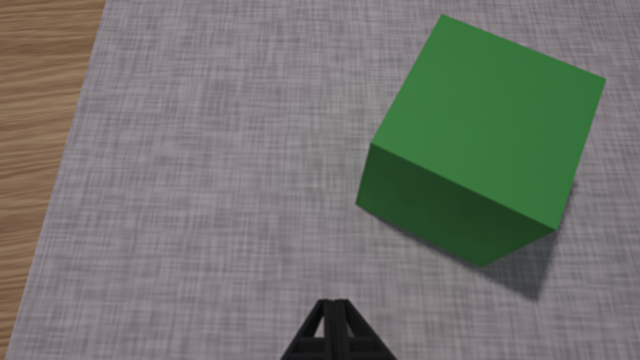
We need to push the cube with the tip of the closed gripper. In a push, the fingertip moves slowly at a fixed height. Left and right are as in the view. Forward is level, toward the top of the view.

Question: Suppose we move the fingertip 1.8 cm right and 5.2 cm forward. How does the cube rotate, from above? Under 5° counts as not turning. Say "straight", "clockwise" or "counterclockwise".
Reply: clockwise

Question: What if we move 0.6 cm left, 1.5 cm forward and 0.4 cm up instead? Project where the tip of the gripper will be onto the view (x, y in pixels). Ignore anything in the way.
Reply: (316, 260)
